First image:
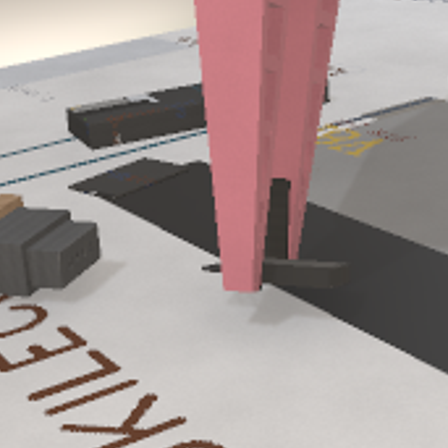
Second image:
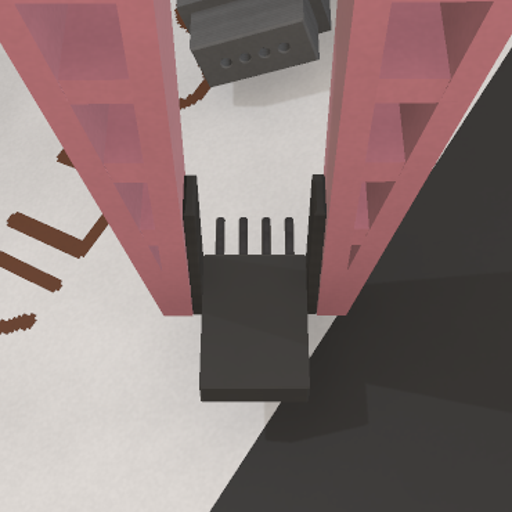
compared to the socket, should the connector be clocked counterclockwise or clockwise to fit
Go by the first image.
counterclockwise
